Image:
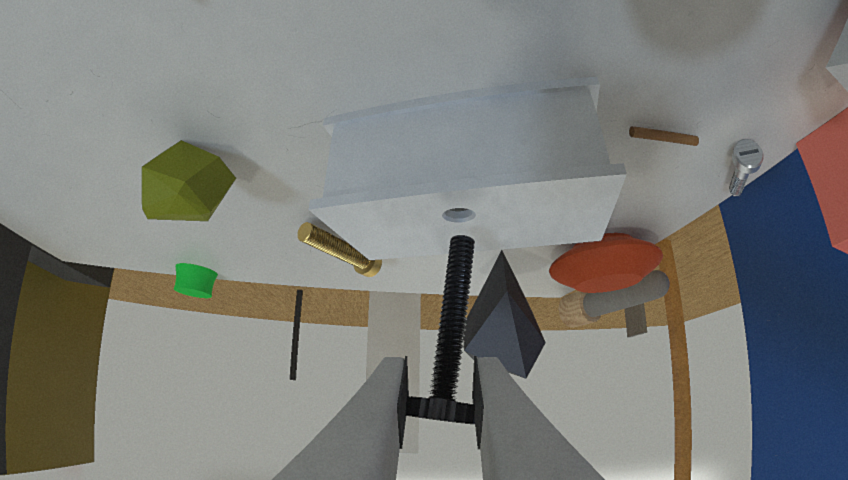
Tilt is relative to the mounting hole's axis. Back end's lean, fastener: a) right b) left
b
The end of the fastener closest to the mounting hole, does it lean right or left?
It leans right.
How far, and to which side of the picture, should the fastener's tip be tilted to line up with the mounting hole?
7° to the left
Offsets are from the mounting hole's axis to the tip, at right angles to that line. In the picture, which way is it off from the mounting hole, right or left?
right
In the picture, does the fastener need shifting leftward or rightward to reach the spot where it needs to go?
It needs shifting leftward.
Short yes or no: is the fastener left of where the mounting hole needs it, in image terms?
No
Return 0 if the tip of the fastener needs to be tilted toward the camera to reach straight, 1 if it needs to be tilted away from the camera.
0
